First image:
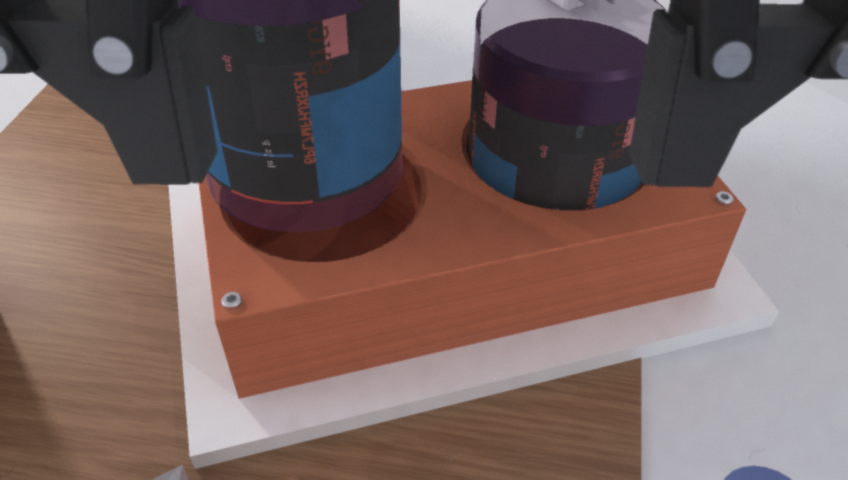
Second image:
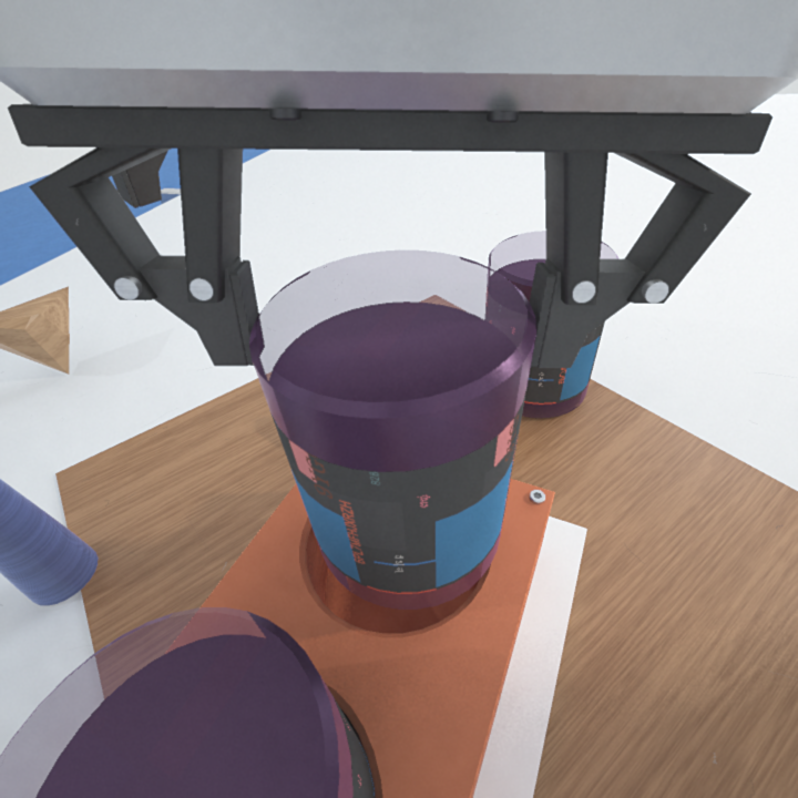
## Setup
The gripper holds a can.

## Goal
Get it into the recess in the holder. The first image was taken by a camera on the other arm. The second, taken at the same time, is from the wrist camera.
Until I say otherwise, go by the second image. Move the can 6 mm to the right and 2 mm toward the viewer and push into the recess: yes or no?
No. That move goes the wrong way. Move the can 6 mm to the left and 2 mm toward the viewer. Then push it straight in.
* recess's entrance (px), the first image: (324, 187)
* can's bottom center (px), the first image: (306, 170)
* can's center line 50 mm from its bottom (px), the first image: (289, 33)
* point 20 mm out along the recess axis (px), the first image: (318, 139)
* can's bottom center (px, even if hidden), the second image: (408, 520)
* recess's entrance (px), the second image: (395, 535)
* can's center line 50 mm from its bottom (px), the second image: (400, 422)
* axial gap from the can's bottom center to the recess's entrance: 5 mm
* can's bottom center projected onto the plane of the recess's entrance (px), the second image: (409, 528)
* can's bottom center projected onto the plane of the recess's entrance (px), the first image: (308, 182)
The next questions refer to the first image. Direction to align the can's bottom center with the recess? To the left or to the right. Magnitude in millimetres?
right, 5 mm
